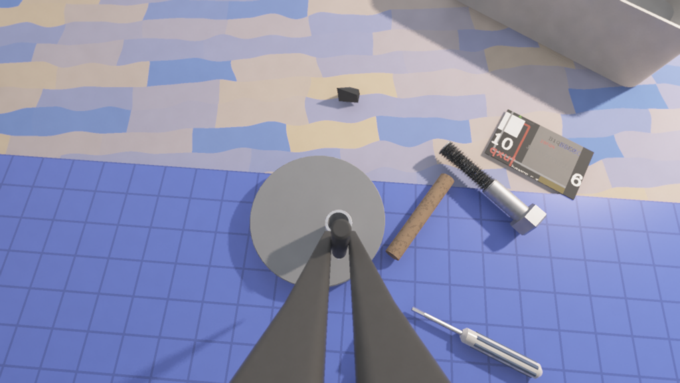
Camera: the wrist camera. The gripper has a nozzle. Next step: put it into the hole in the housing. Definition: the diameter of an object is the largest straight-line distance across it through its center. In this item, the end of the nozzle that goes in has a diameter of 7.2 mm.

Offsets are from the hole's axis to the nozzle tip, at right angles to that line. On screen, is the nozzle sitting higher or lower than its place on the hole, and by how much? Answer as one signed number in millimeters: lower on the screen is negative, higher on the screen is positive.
-26 mm
